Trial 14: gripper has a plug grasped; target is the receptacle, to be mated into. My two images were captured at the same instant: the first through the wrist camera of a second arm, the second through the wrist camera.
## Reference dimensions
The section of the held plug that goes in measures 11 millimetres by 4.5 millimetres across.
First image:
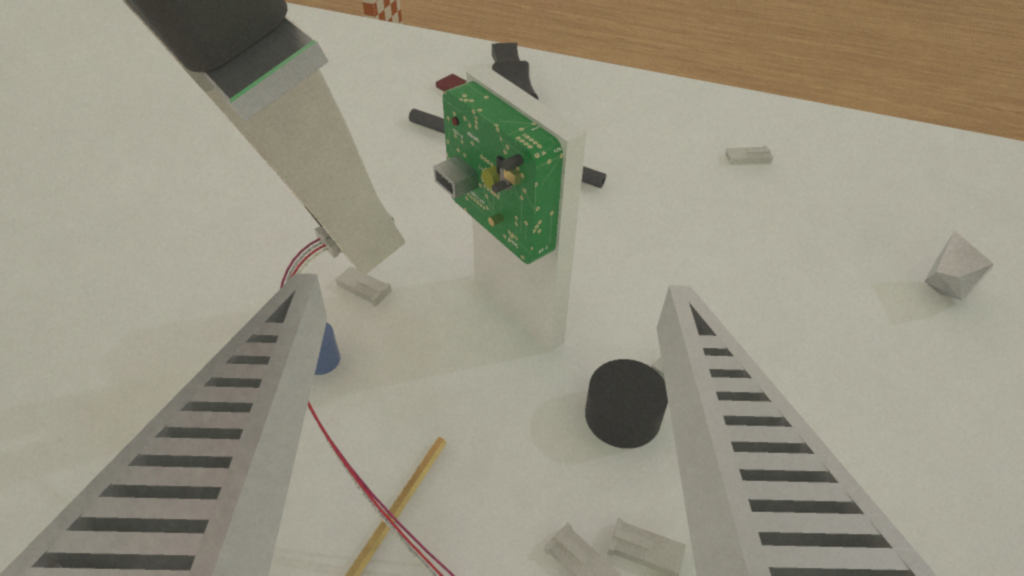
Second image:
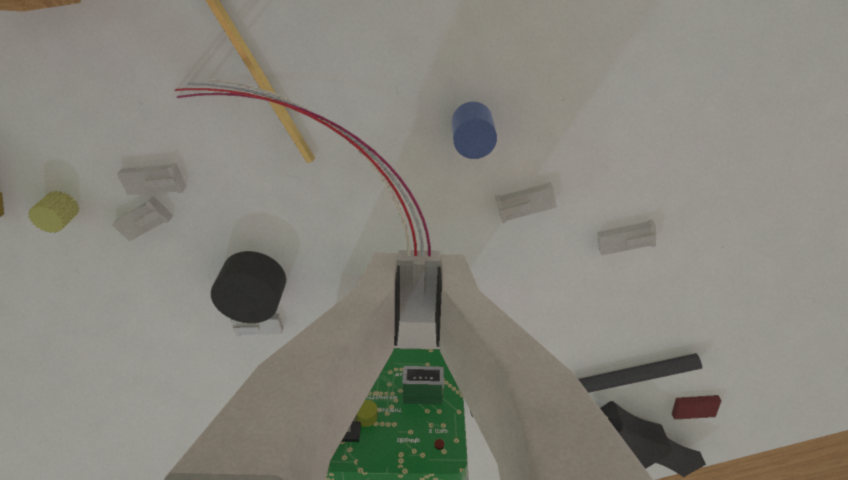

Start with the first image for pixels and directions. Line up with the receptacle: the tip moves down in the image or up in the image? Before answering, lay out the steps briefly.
Tip at (387, 214), receptacle at (444, 182)
Gap along the axis ≈ 27.2 mm
Pushed straight in, it lands at (448, 186)
Its miss has a component of 5.8 px down in the image
Scale that way ≈ 2.63 px/mm
Offset = 5.8 / 2.63 = 2.2 mm
Final answer: Up
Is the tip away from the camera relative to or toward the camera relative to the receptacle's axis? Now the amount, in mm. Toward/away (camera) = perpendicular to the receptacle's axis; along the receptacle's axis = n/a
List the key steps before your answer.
The first image: tip at (387, 214), receptacle at (444, 182)
The second image: tip at (417, 318), receptacle at (423, 375)
Let g be the gap along the axis, d the offset away from the first image's camera, and s the offset downward in the first image
s ≈ 2.2 mm
In the first image it looks 24.1 mm out along the axis: 0.91 g + 0.42 d = 24.1
In the second image it looks -2.6 mm across the axis (right is positive): 0.73 d - 0.69 s = -2.6
Solving: g = 27.2 mm, d = -1.5 mm
Final answer: Toward, 1.5 mm
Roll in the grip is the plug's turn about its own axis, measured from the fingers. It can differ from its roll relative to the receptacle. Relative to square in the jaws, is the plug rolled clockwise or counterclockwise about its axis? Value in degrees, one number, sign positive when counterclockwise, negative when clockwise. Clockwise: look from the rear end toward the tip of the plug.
0
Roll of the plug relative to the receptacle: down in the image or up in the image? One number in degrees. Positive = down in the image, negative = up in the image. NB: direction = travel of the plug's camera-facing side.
0
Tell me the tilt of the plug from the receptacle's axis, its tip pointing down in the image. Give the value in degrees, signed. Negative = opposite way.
0
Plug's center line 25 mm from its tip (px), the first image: (325, 242)
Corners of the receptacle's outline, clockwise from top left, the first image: (435, 169), (452, 184), (453, 195), (436, 180)
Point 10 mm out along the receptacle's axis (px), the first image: (422, 192)
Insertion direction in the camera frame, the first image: [0.78, -0.44, 0.43]
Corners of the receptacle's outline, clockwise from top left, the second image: (406, 368), (439, 369), (440, 381), (406, 380)
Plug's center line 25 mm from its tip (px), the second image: (419, 257)
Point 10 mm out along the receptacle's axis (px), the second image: (424, 355)
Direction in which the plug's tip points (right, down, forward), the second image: [-0.03, 0.81, 0.59]
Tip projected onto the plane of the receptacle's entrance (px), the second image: (416, 373)
